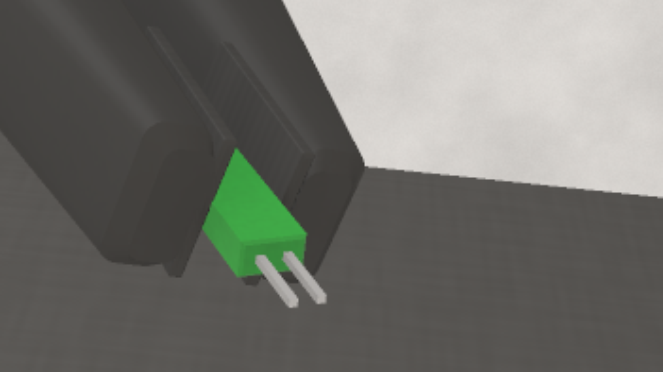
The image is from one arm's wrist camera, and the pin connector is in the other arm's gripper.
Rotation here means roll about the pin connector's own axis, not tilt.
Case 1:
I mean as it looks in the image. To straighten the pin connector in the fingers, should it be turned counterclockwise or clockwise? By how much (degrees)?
15 deg clockwise
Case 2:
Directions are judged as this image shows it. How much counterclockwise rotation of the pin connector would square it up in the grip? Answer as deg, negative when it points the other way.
-15
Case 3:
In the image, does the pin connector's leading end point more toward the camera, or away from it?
toward
